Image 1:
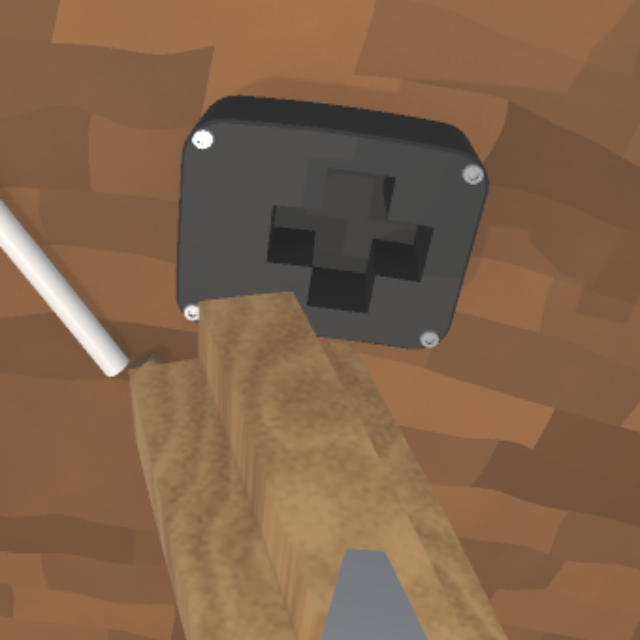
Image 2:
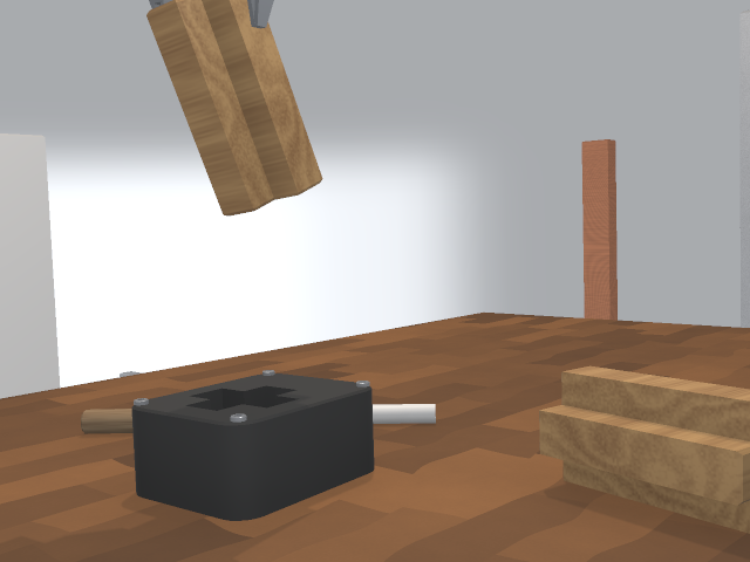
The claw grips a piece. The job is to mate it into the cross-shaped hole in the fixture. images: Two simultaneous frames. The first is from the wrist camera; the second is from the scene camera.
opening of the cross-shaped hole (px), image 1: (349, 243)
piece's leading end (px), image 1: (239, 382)
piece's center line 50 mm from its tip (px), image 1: (317, 584)
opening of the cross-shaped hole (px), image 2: (243, 397)
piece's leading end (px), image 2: (272, 196)
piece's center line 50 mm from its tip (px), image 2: (227, 75)
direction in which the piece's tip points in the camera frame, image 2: [0.31, 0.91, 0.27]
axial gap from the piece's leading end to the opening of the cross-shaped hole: 77 mm
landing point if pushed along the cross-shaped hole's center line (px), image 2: (280, 387)
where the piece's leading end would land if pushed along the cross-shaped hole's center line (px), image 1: (269, 236)

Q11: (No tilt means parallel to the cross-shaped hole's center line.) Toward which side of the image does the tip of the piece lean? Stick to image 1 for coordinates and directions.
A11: Left

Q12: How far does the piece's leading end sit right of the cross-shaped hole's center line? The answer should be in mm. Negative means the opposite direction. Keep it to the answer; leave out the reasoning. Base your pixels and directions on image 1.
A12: -21

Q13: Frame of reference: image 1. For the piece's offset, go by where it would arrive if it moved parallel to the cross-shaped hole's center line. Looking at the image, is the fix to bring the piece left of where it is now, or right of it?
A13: The fix is to bring it right.

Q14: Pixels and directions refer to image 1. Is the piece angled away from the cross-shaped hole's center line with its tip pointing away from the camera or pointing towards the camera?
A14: towards

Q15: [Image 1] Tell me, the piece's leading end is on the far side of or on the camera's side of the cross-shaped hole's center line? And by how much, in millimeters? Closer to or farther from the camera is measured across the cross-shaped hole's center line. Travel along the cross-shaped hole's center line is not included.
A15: 0 mm

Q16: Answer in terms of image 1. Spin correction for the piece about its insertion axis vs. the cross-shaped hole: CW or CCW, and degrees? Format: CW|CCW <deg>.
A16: CW 2.2

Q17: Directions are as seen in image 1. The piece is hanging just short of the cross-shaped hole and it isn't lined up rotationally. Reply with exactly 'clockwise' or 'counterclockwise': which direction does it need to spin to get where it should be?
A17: clockwise

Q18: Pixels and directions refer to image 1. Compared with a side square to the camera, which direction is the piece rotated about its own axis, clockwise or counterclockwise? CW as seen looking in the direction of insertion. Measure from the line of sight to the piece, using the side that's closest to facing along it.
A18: clockwise
